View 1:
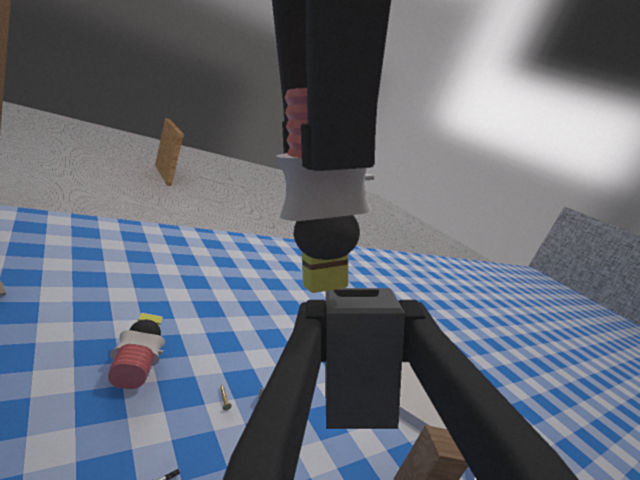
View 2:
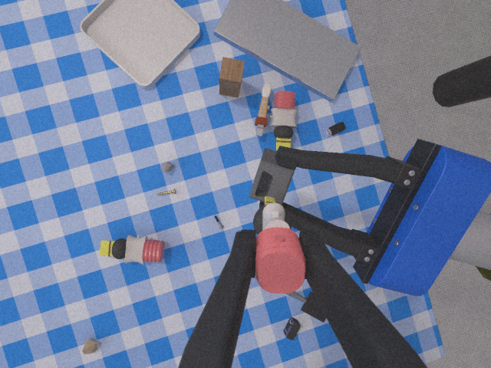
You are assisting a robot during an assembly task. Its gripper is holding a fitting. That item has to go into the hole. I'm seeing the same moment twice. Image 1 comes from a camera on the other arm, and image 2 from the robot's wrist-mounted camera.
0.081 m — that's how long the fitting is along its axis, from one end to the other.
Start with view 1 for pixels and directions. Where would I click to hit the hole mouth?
x=356, y=292
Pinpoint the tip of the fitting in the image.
x=327, y=286
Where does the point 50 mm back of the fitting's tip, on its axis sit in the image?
x=325, y=173
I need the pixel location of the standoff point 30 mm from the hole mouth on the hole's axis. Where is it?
x=358, y=230
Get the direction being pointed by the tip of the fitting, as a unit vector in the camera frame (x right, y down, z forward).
[0.02, 0.94, 0.34]
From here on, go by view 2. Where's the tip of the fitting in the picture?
x=269, y=207
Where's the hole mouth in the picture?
x=264, y=185
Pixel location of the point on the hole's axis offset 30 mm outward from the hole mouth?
x=262, y=198
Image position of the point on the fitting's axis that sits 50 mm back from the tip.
x=275, y=241
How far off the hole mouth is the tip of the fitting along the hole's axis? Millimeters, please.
6.7 mm
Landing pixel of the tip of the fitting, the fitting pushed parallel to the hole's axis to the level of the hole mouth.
x=270, y=204
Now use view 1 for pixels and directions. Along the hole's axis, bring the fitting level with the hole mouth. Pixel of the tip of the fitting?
x=327, y=300
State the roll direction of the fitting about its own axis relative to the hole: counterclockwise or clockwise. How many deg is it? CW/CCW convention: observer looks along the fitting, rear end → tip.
counterclockwise, 18°
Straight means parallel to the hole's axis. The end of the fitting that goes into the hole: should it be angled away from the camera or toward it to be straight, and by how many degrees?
Toward the camera, 7°
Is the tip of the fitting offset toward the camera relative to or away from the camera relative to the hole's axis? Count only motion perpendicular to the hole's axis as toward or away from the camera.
toward
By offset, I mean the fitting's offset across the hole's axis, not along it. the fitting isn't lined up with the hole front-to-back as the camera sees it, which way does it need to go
back, away from the camera
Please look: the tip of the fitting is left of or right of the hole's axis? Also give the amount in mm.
left, 13.5 mm
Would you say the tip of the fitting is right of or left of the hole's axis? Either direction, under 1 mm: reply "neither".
left
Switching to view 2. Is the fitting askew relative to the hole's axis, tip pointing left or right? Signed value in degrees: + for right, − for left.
-6
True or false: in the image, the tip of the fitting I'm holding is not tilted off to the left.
False
